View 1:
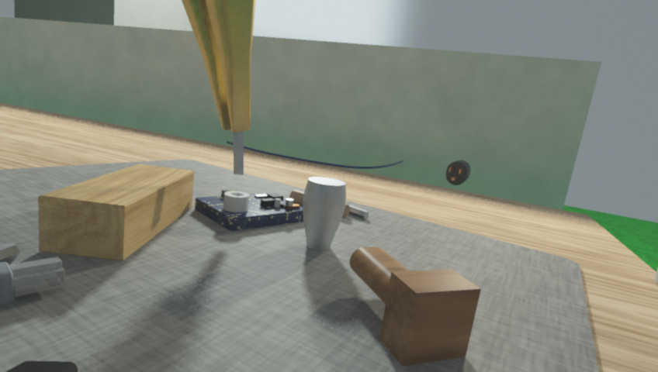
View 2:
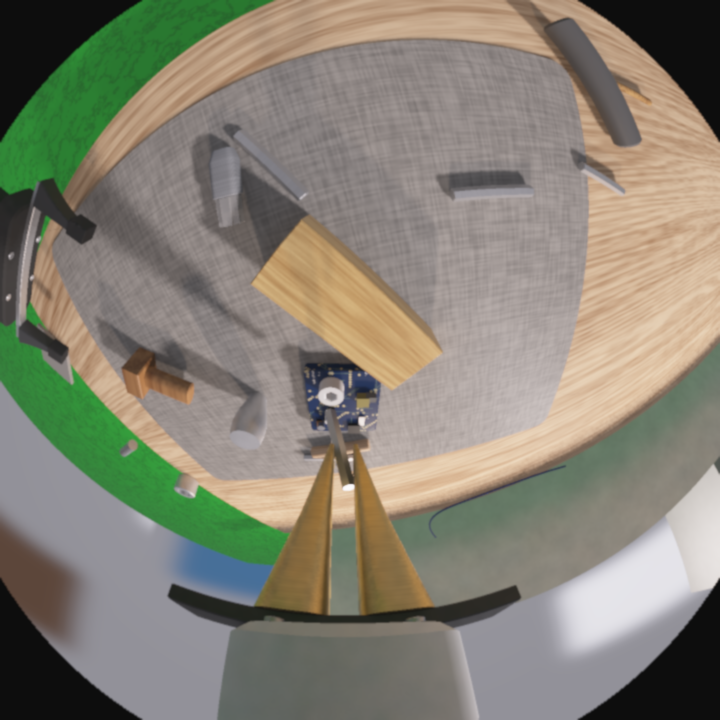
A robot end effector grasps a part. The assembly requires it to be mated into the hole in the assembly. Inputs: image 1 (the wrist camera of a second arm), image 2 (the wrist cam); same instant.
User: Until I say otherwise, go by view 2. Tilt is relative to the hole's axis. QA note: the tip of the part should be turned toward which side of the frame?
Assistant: Right
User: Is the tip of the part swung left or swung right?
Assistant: It's swung left.
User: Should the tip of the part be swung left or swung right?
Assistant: It should be swung right.
